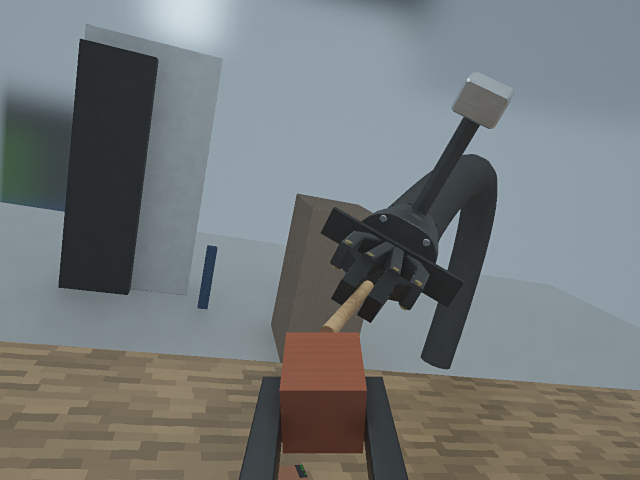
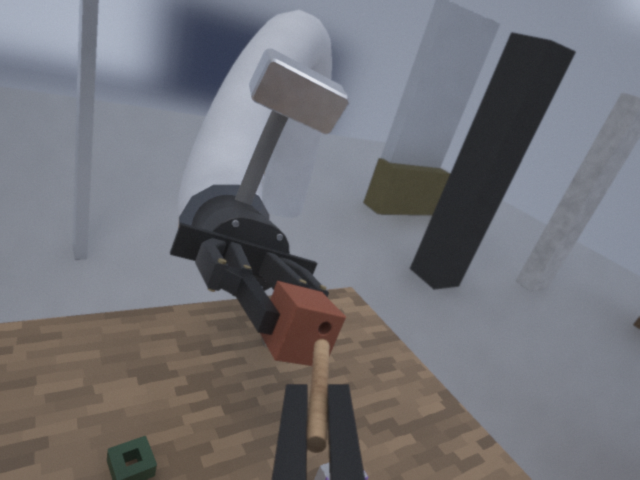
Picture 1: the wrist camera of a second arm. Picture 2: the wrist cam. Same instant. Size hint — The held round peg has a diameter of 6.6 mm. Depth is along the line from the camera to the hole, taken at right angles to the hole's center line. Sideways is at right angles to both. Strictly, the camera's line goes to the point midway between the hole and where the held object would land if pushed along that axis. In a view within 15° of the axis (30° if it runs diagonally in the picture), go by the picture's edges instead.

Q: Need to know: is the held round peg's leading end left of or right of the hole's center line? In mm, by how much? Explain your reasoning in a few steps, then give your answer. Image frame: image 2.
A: Tip at (321, 345), hole at (325, 328)
Gap along the axis ≈ 12.9 mm
Pushed straight in, it lands at (310, 331)
Its miss has a component of 13.1 px left
Scale that way ≈ 2.16 px/mm
Offset = 13.1 / 2.16 = 6.1 mm
So: left, 6.1 mm

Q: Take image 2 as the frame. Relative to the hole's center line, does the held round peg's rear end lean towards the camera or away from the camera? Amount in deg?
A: towards, 15°

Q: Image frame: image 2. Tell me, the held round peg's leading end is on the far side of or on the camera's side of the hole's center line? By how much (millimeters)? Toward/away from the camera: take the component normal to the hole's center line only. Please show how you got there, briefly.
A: Image 2: tip at (321, 345), hole at (325, 328)
Image 1: tip at (327, 333), hole at (310, 348)
Let g be the gap along the axis, d the offset away from image 2's camera, and s the offset to the right in image 2
s ≈ -6.0 mm
In image 2 it looks 4.7 mm out along the axis: 0.62 g + 0.79 d + 0.02 s = 4.7
In image 1 it looks 6.1 mm out along the axis: 0.63 g - 0.44 d + 0.63 s = 6.1
Solving: g = 12.9 mm, d = -4.0 mm
So: camera's side, 4.0 mm

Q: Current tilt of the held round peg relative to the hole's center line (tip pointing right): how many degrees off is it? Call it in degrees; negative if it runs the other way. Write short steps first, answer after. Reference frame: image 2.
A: Tip at (321, 345)
50 mm back along its center line: (317, 428)
If it were straight, that would be at (380, 422)
The difference has a component of 53.3 px left
At about 3.08 px/mm, that's 53.3 / 3.08 = 17.3 mm
Its rear end leans asin(17.3 / 50) = 20° that way, so its tip points right
So: 20
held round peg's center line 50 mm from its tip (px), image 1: (364, 291)
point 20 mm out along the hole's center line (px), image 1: (311, 317)
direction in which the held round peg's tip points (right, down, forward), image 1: [-0.39, 0.24, -0.89]
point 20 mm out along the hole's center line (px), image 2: (343, 350)
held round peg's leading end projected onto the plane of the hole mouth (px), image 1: (327, 354)

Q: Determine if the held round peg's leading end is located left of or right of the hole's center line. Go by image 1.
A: right

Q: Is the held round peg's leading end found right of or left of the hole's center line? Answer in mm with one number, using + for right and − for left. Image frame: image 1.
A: 6.7
